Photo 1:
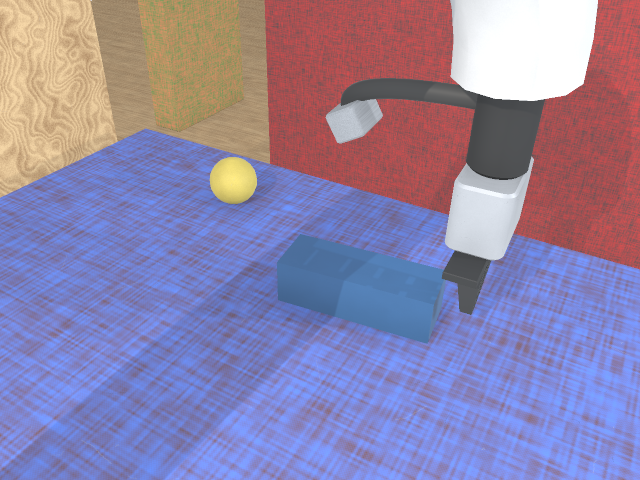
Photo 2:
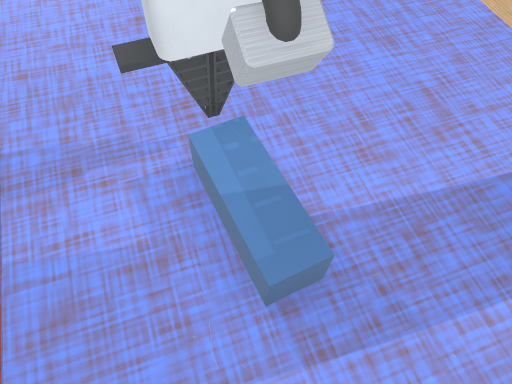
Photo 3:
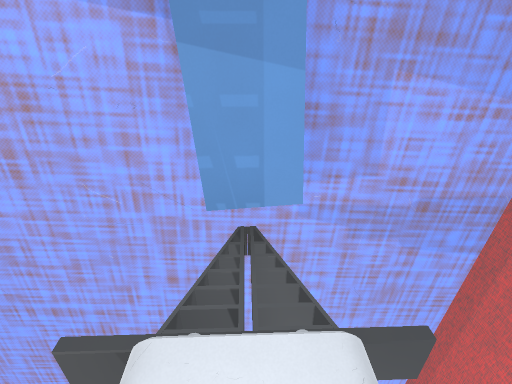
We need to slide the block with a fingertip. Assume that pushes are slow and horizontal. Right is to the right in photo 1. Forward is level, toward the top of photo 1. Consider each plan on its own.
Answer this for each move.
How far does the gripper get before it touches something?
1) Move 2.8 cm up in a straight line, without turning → All the way
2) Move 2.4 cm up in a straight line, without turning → All the way
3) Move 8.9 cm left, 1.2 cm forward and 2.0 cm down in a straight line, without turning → About 1.9 cm
